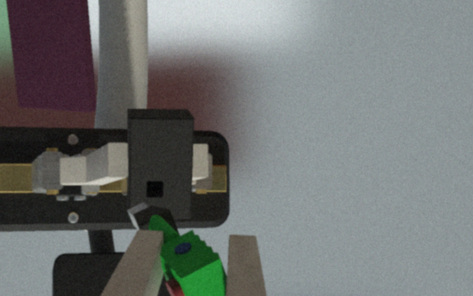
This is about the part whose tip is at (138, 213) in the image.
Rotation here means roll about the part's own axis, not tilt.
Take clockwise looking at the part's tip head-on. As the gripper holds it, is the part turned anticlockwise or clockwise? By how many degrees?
22° clockwise
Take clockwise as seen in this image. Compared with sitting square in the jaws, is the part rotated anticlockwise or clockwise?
Anticlockwise
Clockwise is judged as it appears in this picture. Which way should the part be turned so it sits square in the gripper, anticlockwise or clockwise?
Clockwise
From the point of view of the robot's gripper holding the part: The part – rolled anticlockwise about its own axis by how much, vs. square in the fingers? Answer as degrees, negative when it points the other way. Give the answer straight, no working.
+22
